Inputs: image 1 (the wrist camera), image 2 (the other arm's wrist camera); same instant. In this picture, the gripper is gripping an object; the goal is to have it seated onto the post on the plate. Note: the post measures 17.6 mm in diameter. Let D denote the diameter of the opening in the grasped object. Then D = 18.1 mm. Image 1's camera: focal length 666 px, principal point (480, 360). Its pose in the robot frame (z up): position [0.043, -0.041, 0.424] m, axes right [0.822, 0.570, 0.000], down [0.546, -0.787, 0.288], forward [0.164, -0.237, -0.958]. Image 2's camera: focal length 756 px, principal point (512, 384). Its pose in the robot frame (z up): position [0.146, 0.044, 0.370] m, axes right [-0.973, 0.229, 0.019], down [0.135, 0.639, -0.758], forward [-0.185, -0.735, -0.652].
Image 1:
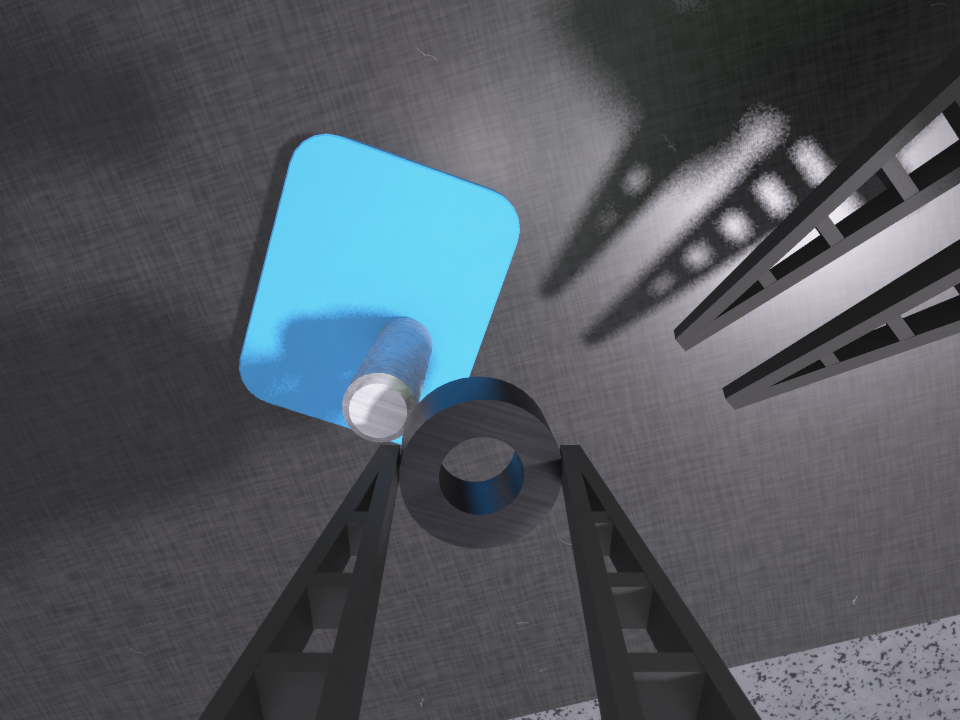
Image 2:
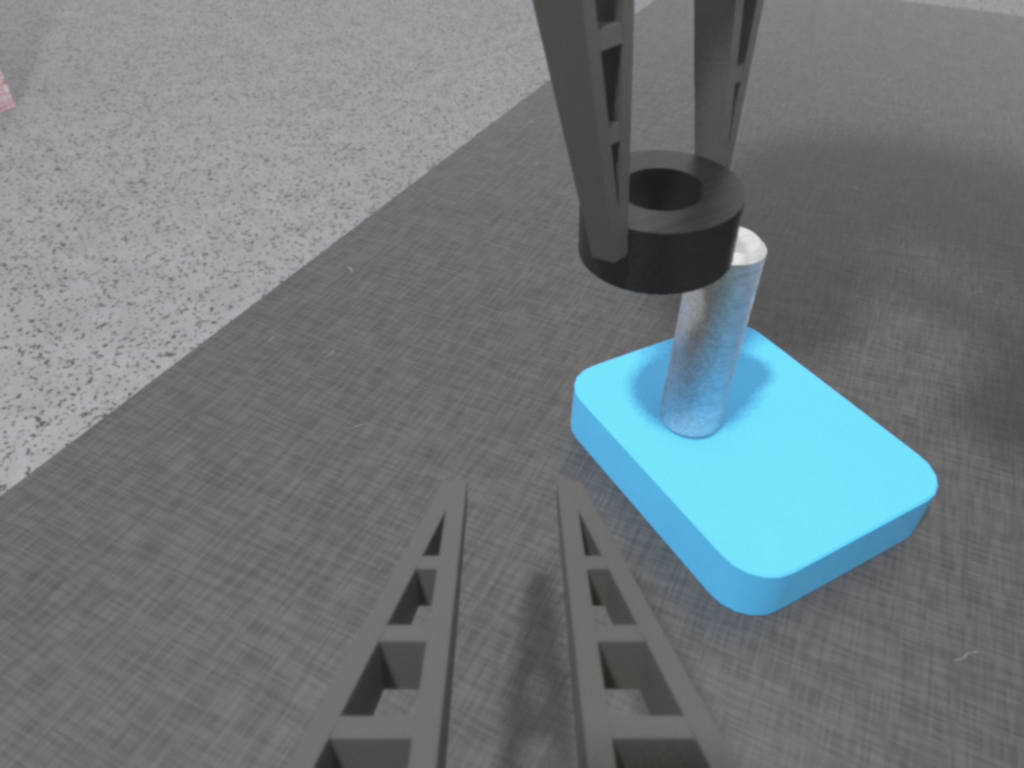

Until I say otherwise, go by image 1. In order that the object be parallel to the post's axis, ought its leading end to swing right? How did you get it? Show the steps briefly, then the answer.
Leading end at (476, 446)
10 mm back along its center line: (479, 465)
If it were straight, that would be at (476, 465)
The difference has a component of 3.6 px right
At about 4.57 px/mm, that's 3.6 / 4.57 = 0.8 mm
Its tail end leans asin(0.8 / 10) = 5° that way, so its leading end points left
Answer: yes
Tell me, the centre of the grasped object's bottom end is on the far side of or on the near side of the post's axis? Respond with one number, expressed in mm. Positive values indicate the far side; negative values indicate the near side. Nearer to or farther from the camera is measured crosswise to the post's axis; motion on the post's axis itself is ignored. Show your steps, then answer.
Image 1: leading end at (476, 446), post at (378, 411)
Image 2: leading end at (654, 249), post at (731, 238)
Let g be the gap along the axis, d the offset away from image 1's camera, and s the offset to the right in image 1
s ≈ 24.1 mm
In image 1 it looks -0.6 mm out along the axis: 0.39 g + 0.9 d - 0.18 s = -0.6
In image 2 it looks -5.3 mm out along the axis: 0.88 g + 0.27 d - 0.39 s = -5.3
Solving: g = 3.9 mm, d = 2.5 mm
Answer: 2.5
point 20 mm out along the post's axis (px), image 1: (363, 446)
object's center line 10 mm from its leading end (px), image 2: (659, 210)
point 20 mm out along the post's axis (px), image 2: (750, 159)
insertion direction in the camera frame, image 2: [-0.02, 0.76, 0.65]
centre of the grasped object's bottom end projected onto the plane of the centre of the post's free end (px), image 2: (652, 264)
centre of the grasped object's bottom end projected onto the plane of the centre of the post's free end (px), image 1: (476, 440)
